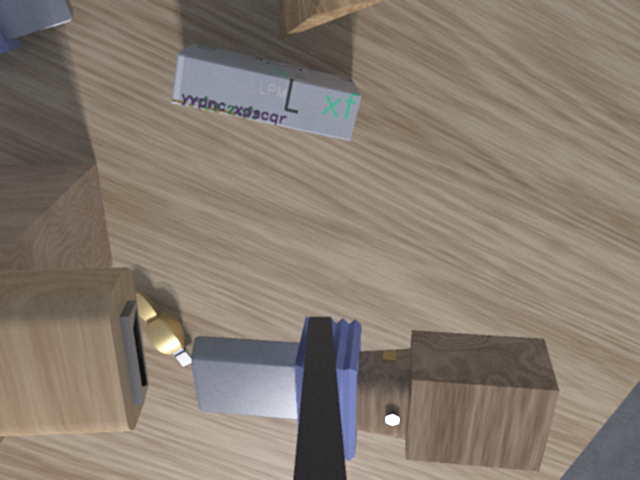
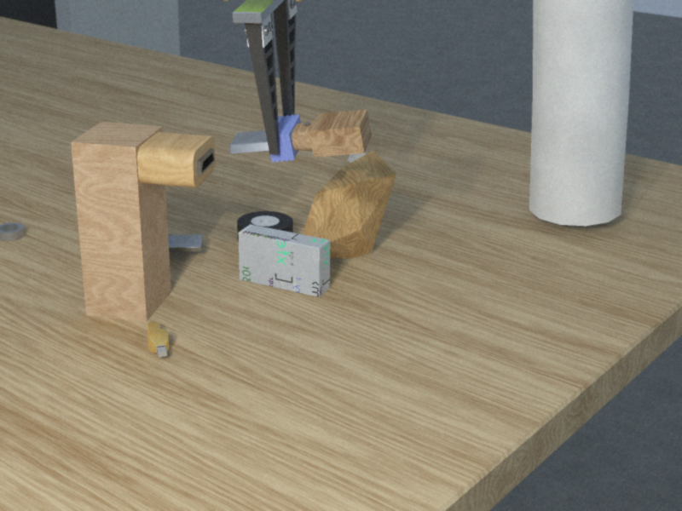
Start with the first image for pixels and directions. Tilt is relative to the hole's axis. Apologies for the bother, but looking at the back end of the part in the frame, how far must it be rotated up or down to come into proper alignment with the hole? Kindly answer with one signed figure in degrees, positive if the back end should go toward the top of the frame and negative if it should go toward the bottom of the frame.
+6.0°

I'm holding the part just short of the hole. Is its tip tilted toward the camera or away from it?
Away from the camera.

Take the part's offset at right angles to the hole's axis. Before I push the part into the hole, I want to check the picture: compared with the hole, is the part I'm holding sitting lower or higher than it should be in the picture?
lower

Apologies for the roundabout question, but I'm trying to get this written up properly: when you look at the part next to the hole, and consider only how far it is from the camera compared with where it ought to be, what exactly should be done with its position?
Move it farther from the camera

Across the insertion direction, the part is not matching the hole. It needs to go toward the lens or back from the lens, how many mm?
Back from the lens, 11.8 mm.

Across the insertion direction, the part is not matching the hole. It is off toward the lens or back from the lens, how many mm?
Toward the lens, 11.8 mm.
